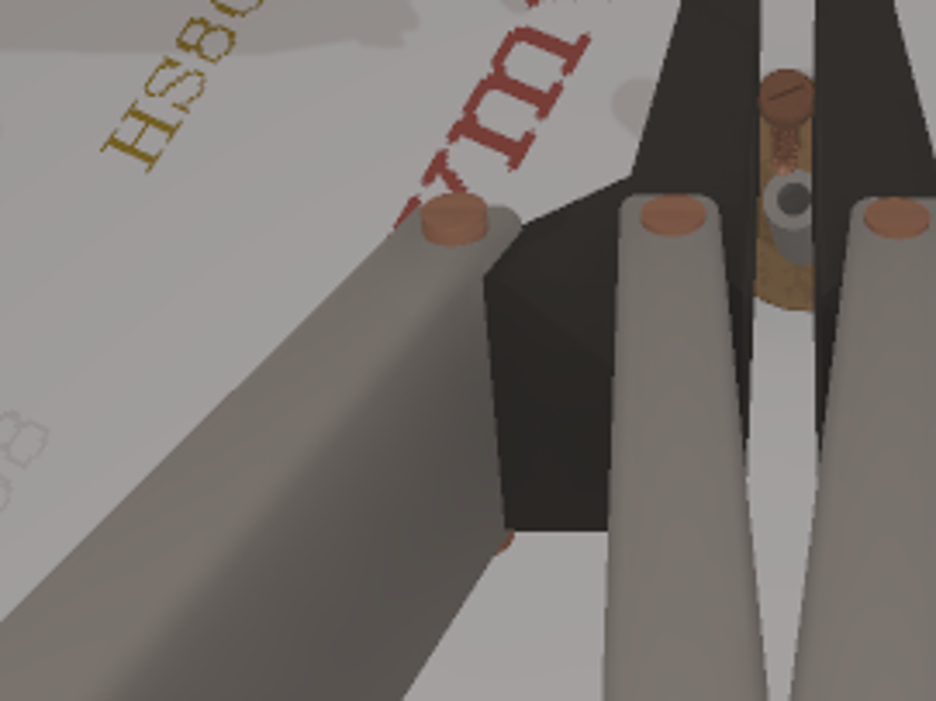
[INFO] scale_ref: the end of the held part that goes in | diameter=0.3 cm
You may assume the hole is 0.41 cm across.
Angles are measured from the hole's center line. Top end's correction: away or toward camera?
away

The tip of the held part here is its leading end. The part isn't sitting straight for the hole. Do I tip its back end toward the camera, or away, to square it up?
Away

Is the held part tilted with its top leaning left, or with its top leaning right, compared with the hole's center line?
Right

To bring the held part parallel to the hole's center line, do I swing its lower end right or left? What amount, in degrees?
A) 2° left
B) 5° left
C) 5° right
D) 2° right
C
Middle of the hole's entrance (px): (794, 199)
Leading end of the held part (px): (784, 163)
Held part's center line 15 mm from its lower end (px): (785, 117)
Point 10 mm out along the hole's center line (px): (786, 169)
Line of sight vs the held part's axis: 18°
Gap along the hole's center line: 13 mm
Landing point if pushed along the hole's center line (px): (794, 201)
